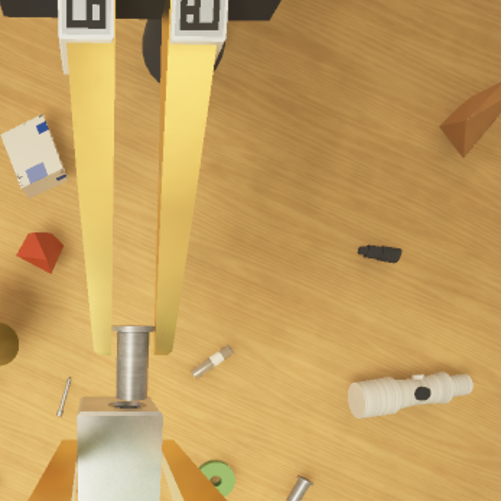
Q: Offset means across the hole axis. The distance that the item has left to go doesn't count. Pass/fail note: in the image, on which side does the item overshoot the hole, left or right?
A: Right
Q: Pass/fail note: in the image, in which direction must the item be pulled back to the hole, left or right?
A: Left
